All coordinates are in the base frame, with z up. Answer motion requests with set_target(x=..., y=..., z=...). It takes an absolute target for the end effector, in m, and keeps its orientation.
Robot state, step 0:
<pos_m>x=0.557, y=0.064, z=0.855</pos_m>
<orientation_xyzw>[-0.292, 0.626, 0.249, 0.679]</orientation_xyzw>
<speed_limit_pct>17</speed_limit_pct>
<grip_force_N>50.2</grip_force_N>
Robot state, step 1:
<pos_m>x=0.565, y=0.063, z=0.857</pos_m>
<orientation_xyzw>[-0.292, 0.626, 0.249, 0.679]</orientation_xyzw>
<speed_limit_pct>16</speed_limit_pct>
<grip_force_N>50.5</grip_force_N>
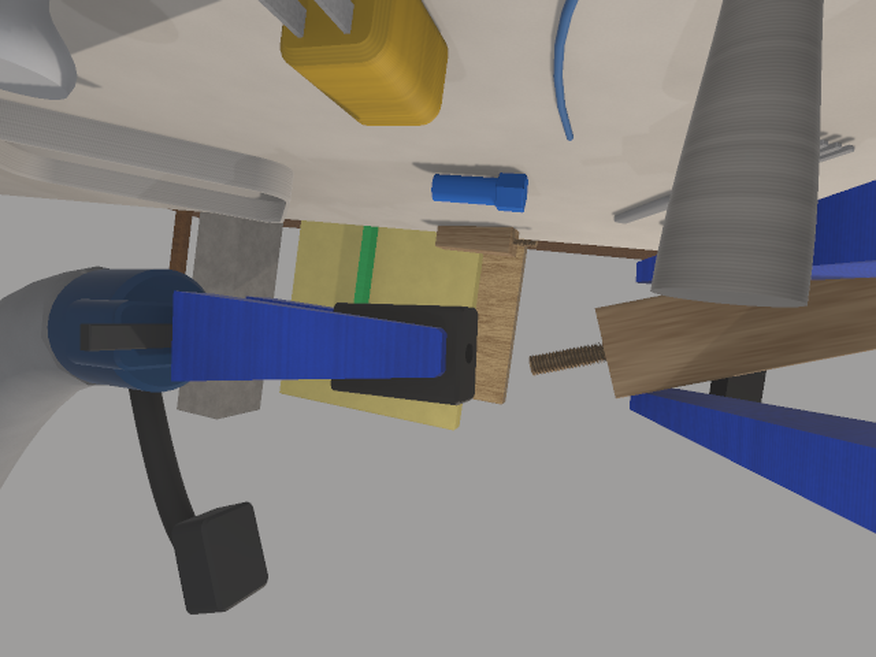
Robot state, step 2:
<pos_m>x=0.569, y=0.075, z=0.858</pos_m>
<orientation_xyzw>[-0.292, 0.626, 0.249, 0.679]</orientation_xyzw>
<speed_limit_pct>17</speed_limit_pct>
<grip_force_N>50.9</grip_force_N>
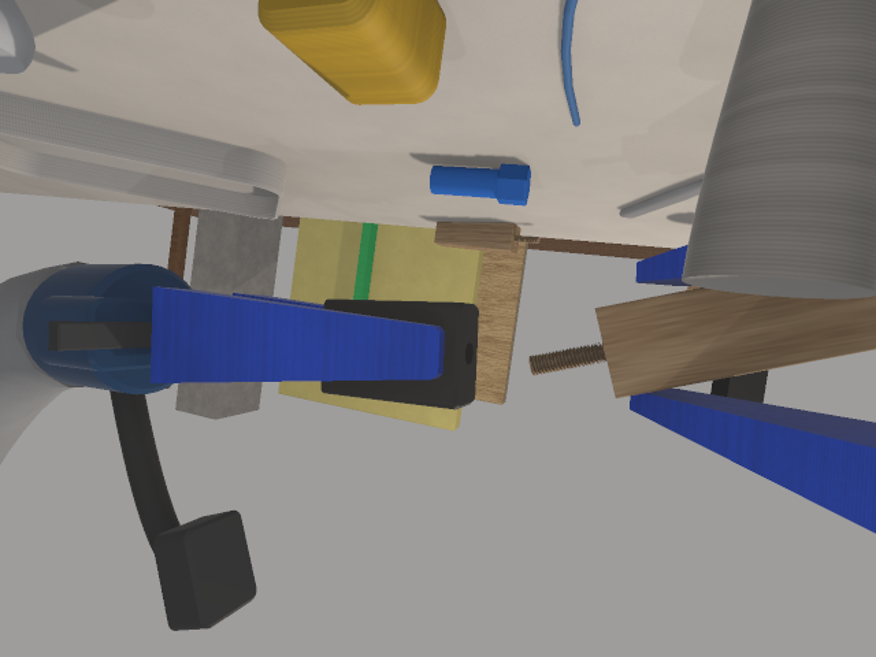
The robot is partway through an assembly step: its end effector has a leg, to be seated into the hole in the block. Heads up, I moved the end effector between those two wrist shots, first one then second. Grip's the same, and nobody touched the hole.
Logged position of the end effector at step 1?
x=0.565, y=0.063, z=0.857
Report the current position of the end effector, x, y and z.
x=0.569, y=0.075, z=0.858
